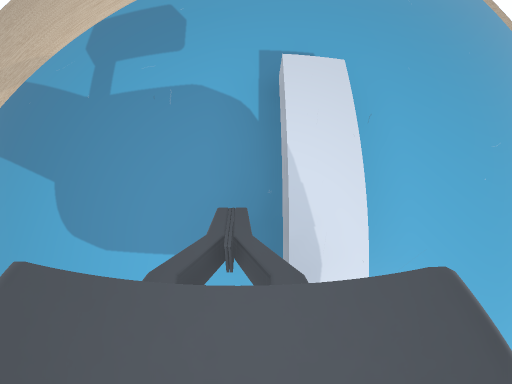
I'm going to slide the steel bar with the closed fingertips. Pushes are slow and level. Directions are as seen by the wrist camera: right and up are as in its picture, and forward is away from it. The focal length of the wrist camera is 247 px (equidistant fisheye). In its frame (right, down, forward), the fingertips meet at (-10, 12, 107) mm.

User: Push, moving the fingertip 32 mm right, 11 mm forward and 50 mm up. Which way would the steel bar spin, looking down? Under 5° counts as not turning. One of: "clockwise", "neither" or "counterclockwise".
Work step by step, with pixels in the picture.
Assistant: The push goes from (232, 220) to (300, 116).
In the picture, it goes mostly up.
The center of mass is at (320, 166). Projected to the push's height, it's at (323, 163).
The push's line passes left of the center of mass.
Pushing up, left of the center of mass, turns it clockwise.
Answer: clockwise
